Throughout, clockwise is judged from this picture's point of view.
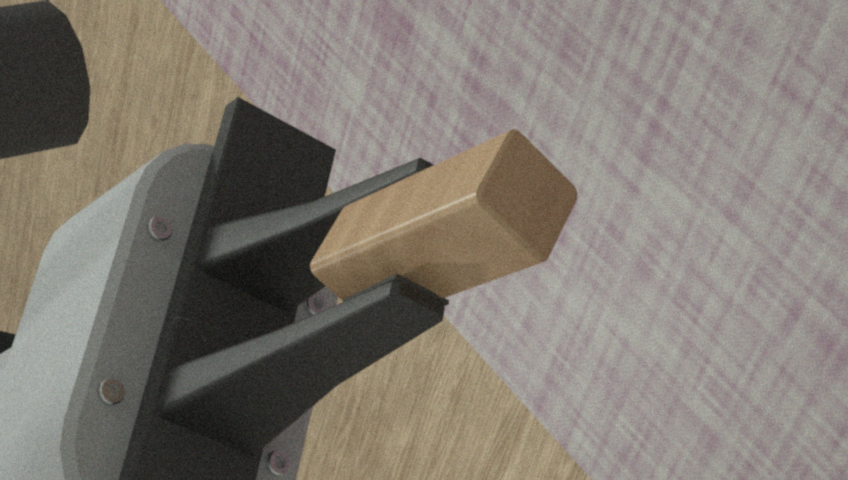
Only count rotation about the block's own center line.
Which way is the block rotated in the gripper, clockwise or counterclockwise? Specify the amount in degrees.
Clockwise, 16 deg
